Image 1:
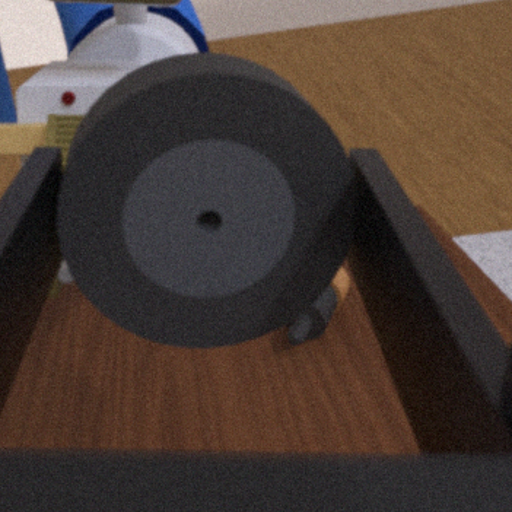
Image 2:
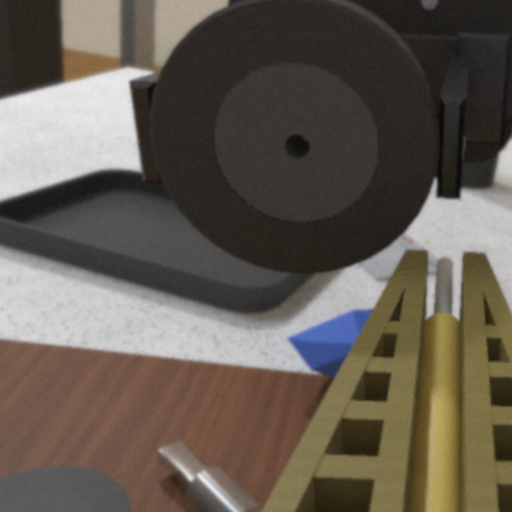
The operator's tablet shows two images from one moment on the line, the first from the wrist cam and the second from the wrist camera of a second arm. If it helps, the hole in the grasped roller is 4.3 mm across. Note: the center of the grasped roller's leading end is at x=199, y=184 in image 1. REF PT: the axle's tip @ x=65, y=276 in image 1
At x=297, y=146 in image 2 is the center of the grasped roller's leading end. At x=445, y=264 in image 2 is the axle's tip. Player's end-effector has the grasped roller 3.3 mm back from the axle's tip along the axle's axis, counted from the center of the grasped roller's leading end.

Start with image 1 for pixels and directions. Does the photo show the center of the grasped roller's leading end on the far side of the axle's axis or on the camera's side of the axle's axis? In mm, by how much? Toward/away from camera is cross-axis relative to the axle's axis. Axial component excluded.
25 mm to the camera's side
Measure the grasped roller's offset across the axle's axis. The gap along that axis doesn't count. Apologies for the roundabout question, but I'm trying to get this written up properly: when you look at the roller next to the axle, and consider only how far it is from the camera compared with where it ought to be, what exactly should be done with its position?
Move it farther from the camera
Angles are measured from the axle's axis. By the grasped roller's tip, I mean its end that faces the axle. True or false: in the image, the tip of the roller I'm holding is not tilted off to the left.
False
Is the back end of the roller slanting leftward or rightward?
It slants rightward.
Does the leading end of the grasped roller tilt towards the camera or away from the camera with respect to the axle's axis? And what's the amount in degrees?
3 degrees towards
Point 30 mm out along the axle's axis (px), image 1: x=36, y=356
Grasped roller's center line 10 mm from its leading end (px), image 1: x=205, y=206
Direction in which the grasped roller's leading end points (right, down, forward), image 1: [-0.08, -0.39, 0.92]
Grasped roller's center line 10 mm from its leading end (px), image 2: x=304, y=133
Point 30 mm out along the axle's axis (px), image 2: x=447, y=201
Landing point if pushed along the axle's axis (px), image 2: x=293, y=152
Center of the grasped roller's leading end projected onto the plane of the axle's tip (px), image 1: x=199, y=179
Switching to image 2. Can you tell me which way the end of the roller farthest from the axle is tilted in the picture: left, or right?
Left
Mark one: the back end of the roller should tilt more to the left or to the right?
right
